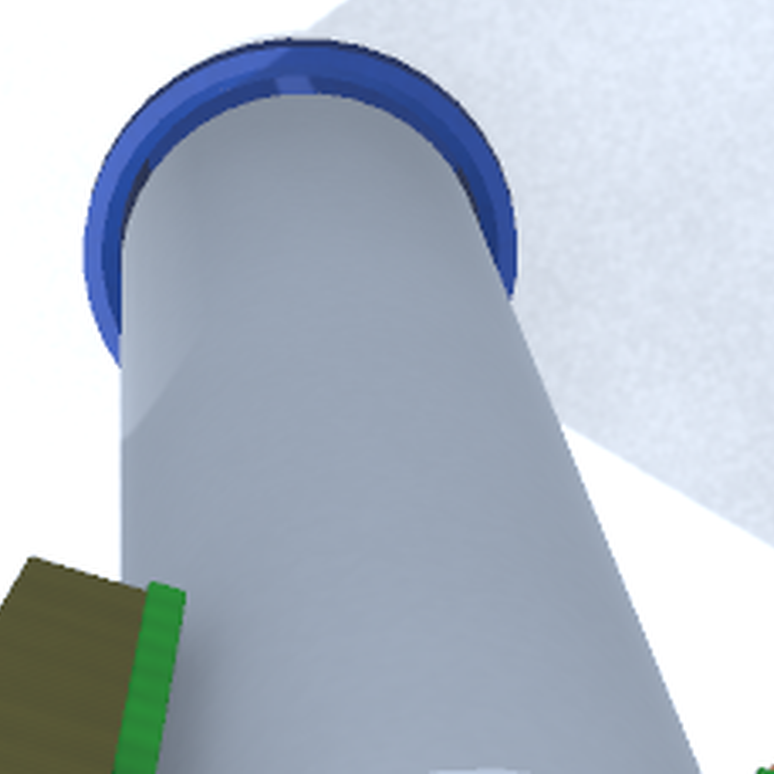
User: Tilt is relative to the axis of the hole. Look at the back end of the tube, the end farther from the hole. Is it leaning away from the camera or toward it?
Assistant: Toward it
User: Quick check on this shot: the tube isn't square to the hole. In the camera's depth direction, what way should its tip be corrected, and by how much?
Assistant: Toward the camera, 2°
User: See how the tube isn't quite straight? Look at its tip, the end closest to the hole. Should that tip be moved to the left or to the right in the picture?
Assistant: Right
